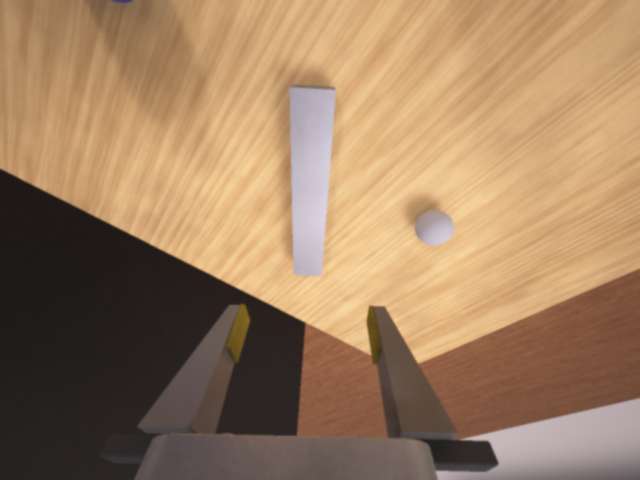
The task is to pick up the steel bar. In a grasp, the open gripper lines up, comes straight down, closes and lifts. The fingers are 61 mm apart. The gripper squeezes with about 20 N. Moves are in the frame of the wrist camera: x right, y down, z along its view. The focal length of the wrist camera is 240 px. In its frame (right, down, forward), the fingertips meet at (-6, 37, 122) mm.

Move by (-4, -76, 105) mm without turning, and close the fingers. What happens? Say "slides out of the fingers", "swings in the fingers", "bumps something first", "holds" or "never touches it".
holds
